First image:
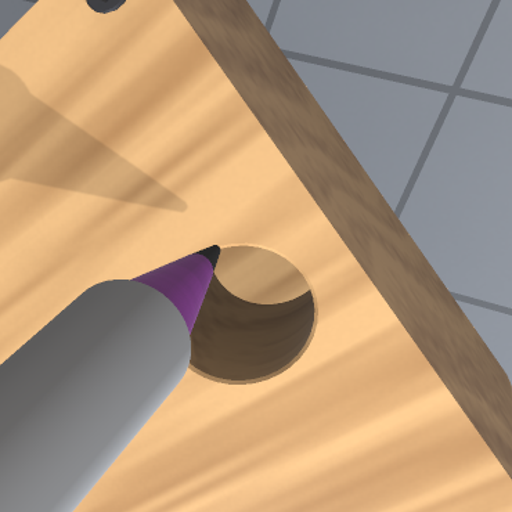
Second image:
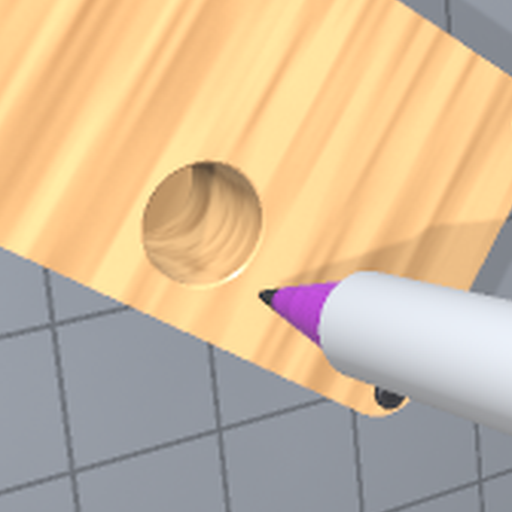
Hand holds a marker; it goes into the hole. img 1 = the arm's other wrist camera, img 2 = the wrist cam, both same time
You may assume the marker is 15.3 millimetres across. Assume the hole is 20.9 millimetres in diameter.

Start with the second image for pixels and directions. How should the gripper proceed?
Tilt the marker's rear end 6.5° to the left and 7.3° toward the bottom of the picture, pivoting on its leading end. Shift the marker 6.7 mm to the left and 10.5 mm toward the top of the picture. Then guide it straight in.
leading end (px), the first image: (215, 250)
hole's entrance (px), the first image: (237, 316)
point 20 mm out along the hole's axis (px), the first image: (214, 365)
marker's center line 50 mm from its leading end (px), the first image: (53, 416)
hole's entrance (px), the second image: (205, 225)
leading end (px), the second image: (262, 295)
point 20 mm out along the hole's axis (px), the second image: (248, 255)
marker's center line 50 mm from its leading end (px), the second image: (444, 347)
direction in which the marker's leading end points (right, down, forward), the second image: [-0.54, 0.01, 0.84]
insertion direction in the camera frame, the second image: [-0.44, -0.12, 0.89]
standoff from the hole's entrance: 8.6 mm
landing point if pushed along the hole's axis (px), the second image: (243, 280)
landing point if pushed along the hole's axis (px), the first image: (225, 234)
